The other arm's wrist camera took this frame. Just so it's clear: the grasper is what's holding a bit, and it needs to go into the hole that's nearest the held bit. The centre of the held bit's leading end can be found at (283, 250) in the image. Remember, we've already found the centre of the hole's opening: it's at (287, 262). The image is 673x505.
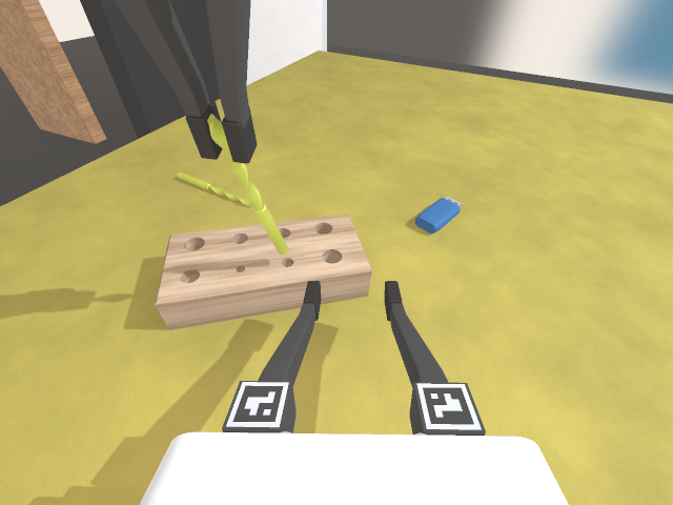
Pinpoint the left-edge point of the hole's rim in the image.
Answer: (281, 263)
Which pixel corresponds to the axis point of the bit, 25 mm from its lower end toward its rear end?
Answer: (268, 223)
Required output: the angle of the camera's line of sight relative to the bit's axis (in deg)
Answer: 37.9
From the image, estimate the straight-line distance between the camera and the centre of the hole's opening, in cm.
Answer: 18.5 cm
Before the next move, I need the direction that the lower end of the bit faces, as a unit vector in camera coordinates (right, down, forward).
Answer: [0.13, 0.54, 0.83]
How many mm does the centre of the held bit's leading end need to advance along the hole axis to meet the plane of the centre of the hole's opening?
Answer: 10.1 mm
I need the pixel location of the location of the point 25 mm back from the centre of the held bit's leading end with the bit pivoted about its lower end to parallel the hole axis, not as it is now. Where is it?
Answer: (279, 214)
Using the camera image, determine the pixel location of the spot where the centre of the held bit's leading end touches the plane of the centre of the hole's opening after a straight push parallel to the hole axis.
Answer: (285, 263)
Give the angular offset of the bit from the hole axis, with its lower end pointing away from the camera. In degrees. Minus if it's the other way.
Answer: 10.6
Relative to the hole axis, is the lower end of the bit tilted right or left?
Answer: Right
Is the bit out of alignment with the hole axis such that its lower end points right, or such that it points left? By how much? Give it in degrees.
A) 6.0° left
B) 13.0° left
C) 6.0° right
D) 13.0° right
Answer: D
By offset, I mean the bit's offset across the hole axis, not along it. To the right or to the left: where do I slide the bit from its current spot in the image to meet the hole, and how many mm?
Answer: To the right, 1.5 mm
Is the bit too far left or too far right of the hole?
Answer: left
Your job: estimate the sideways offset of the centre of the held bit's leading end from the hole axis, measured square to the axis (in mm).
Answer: 1.5
